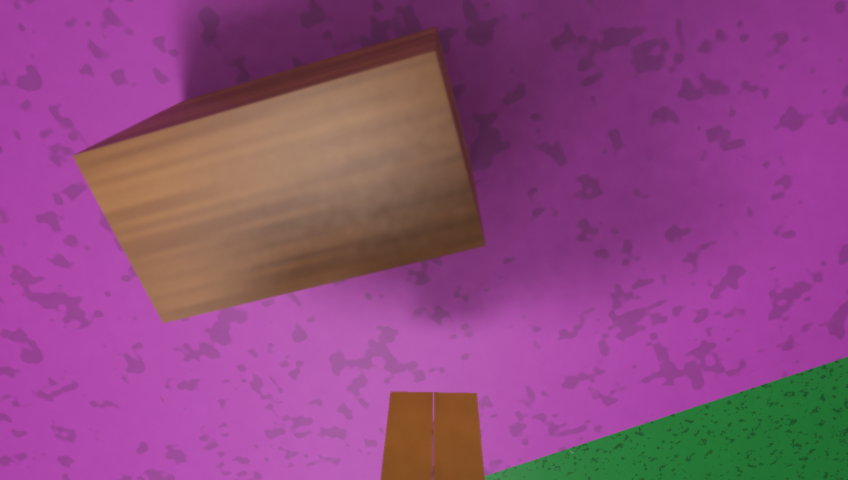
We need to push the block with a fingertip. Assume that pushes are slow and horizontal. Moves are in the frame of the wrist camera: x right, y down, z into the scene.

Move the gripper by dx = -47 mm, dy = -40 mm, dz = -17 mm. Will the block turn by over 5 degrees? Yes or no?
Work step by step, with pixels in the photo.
The push goes from (433, 424) to (209, 257).
In the photo, it goes mostly left.
The center of mass is at (311, 162). Projected to the push's height, it's at (296, 184).
The push's line passes below the center of mass.
Pushing left, below the center of mass, turns it clockwise.
Answer: Yes

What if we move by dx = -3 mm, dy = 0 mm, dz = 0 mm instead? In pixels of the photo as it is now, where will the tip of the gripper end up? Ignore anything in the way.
(420, 424)

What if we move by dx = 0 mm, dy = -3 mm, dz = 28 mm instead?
(431, 381)
